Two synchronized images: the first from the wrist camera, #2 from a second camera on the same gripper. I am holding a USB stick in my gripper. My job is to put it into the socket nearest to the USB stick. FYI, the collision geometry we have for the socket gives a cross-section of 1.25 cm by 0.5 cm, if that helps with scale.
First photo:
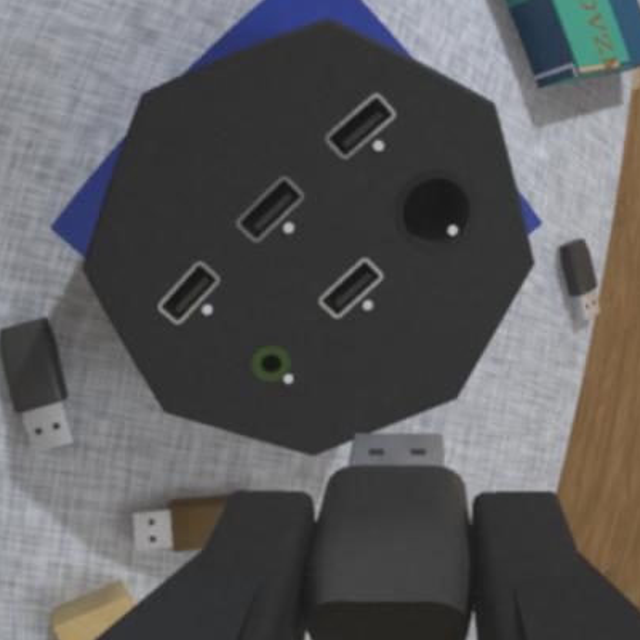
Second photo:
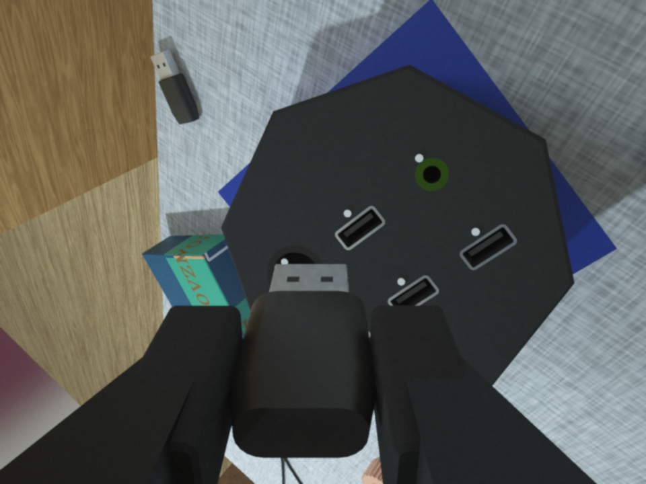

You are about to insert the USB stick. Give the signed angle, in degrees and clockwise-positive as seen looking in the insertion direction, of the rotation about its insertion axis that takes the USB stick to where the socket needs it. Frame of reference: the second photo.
-41°
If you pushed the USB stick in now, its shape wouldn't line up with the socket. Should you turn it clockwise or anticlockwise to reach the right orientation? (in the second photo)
Turn it anticlockwise.
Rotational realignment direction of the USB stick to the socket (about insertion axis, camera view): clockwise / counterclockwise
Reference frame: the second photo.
counterclockwise
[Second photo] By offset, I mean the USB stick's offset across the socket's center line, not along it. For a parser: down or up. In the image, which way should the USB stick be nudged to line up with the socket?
down
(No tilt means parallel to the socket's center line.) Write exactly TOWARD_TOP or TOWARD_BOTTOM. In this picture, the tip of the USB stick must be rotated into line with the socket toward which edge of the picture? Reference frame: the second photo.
TOWARD_BOTTOM
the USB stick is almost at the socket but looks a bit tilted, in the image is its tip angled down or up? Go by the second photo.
its tip is angled up.
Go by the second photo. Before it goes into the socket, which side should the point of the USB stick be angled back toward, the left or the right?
It should be angled back toward the right.
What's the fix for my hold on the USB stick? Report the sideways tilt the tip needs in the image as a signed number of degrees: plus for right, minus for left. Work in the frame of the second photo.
14°
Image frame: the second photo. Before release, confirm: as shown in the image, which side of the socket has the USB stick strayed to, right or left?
Right
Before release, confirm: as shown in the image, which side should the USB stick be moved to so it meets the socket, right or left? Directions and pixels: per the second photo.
Left
